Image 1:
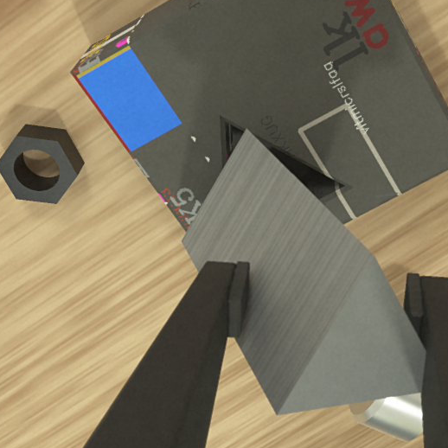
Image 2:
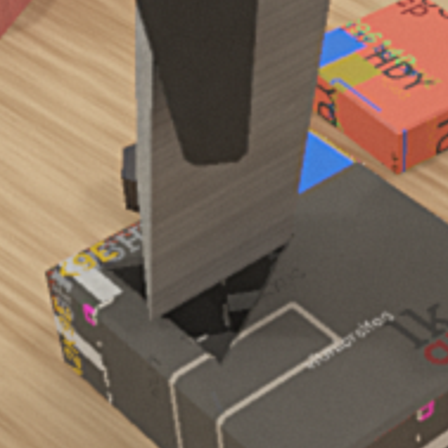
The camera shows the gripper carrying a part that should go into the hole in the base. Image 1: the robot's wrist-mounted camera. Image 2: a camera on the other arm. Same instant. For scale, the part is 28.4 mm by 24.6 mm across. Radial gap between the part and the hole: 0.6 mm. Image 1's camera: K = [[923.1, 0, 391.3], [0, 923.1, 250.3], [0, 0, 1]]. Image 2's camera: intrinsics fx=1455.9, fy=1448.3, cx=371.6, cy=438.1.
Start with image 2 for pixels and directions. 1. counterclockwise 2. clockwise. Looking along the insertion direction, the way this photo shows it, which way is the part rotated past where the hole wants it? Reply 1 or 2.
2
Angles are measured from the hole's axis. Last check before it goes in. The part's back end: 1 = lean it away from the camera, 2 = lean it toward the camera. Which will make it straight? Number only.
1
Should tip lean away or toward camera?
toward
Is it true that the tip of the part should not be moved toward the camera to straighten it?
No
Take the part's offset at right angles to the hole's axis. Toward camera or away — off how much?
4.5 mm away from the camera.
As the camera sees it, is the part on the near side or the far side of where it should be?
the far side
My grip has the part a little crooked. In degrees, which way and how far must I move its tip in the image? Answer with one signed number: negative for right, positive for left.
-5°
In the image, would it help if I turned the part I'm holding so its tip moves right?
Yes
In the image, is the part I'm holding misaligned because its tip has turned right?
No
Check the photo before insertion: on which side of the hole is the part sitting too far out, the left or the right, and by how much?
The left, 1.2 mm
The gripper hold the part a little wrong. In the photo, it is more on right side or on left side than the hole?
Left side
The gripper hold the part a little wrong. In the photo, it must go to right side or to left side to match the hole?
Right side
